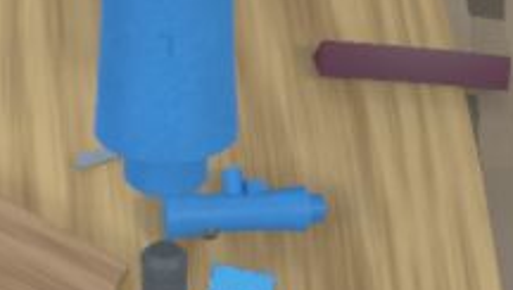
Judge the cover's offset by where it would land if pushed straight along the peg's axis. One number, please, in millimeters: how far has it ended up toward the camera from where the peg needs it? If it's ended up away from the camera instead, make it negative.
-3 mm
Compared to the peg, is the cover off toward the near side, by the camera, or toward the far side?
Toward the far side, 3 mm.
